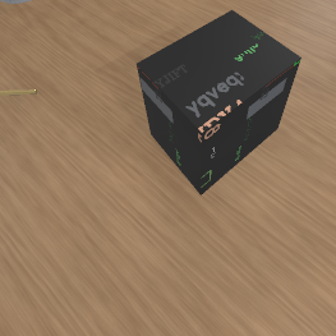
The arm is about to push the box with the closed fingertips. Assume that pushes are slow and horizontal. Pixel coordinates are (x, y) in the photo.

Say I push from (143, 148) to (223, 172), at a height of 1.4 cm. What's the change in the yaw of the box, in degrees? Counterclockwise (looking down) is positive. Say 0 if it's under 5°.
23
